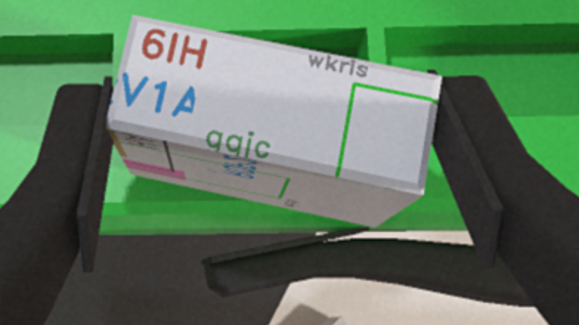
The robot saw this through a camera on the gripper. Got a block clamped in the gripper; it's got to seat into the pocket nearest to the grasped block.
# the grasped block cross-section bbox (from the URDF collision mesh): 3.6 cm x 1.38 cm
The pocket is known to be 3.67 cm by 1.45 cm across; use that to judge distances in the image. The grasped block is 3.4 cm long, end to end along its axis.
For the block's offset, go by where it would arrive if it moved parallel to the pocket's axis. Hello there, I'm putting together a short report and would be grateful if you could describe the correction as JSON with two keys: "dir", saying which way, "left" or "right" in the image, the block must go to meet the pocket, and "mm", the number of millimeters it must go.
{"dir": "left", "mm": 1.2}
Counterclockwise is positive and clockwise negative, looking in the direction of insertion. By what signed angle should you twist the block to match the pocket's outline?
+13.1°
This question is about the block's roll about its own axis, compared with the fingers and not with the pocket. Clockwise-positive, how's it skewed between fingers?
+13.1°
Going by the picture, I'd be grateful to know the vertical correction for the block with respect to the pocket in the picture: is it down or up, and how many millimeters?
Up, 12.8 mm
